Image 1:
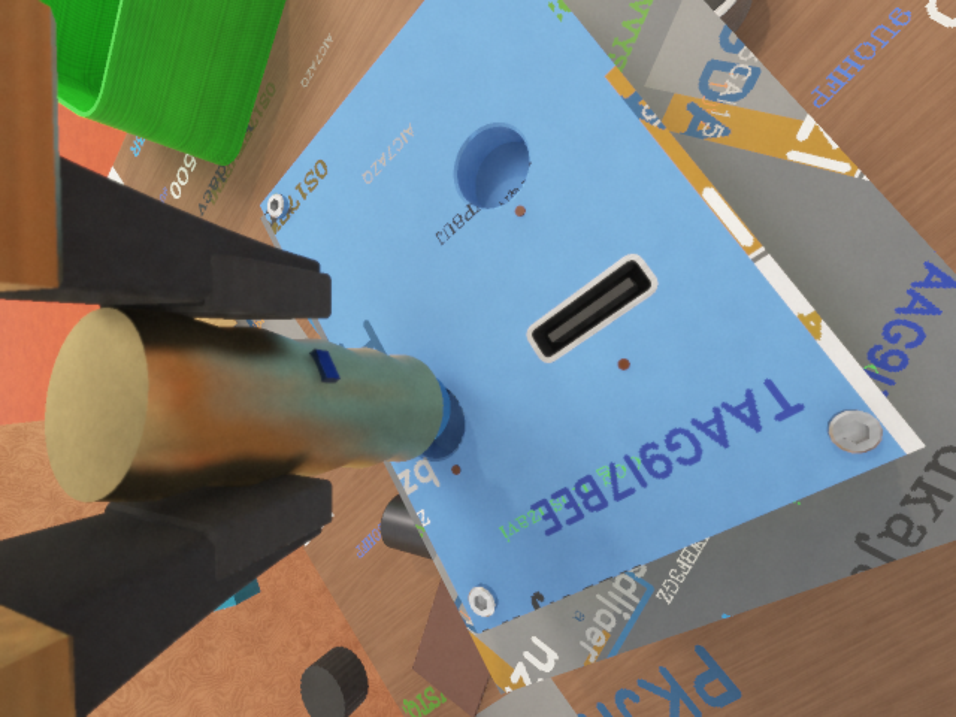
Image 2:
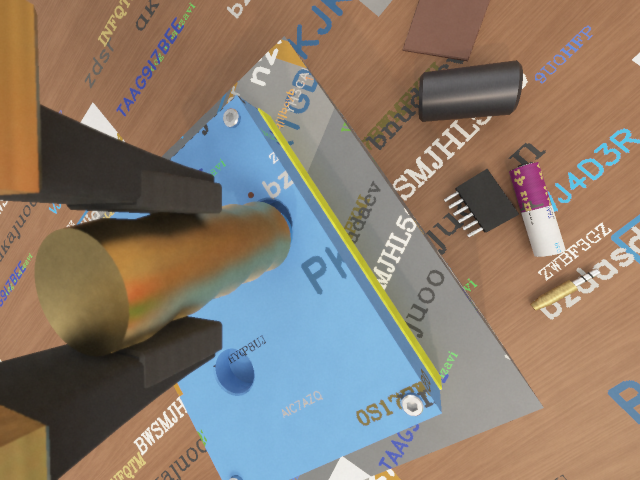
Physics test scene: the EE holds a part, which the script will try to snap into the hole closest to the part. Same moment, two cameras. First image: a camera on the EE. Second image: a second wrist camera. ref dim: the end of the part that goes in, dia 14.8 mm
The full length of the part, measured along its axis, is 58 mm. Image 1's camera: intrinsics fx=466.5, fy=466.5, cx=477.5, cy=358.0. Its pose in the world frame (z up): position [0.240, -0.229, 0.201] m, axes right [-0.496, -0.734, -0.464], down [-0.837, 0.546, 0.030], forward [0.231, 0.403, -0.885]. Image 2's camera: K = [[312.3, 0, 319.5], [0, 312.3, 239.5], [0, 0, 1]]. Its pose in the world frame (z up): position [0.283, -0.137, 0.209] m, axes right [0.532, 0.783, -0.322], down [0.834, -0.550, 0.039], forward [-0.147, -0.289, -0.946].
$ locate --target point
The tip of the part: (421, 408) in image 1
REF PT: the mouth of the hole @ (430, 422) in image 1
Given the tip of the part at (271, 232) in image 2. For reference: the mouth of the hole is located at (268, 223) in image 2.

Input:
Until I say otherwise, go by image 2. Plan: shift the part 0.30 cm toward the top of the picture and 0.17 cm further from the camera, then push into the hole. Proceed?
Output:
No. Tilt the part's tail end 8 deg toward the top of the picture, pivoting on its tip. Then make that move, and push it straight in.

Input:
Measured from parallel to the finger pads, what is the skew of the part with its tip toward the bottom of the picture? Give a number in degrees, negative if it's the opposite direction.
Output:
-8
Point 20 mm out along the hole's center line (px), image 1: (365, 439)
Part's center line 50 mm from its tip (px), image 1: (173, 404)
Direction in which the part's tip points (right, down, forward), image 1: [0.45, 0.10, 0.89]
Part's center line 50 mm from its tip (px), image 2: (128, 278)
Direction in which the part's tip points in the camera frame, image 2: [0.33, -0.17, 0.93]
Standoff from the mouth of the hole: 0.10 cm
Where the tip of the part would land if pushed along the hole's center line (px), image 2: (273, 232)
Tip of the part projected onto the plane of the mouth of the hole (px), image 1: (424, 407)
